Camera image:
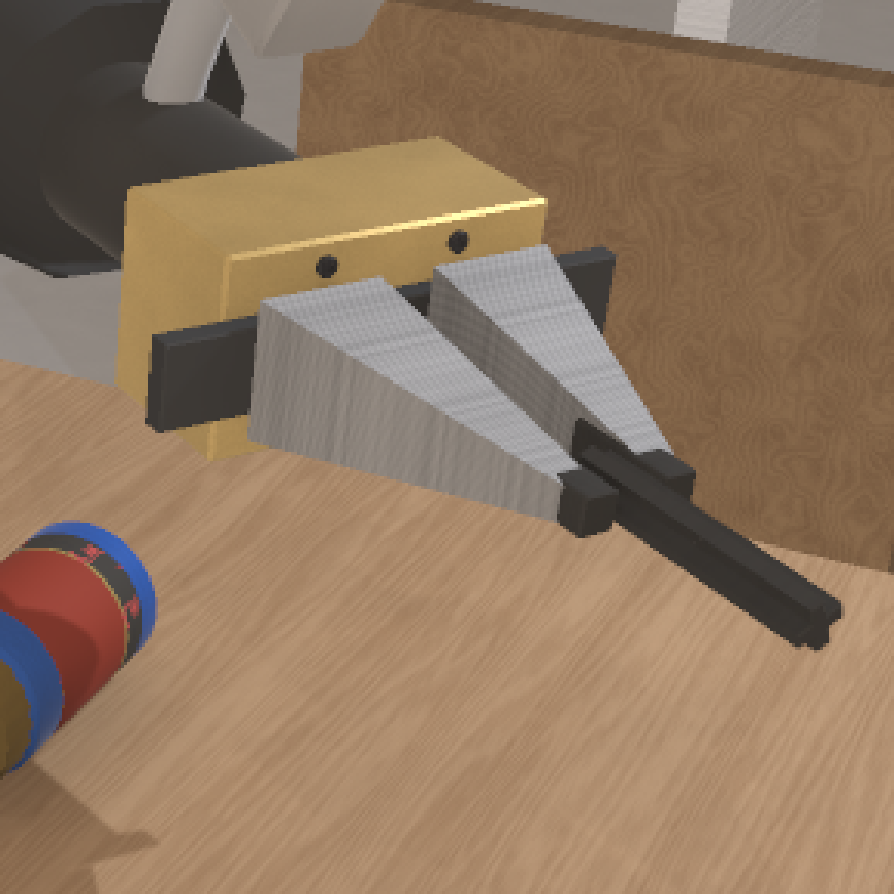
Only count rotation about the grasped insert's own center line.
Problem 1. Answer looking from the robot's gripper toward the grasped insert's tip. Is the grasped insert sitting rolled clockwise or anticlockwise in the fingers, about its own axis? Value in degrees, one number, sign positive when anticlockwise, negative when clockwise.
-24
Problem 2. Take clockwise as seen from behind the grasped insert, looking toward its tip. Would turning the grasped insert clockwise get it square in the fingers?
No
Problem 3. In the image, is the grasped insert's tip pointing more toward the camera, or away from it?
Toward
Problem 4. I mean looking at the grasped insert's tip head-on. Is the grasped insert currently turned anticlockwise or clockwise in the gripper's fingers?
Anticlockwise
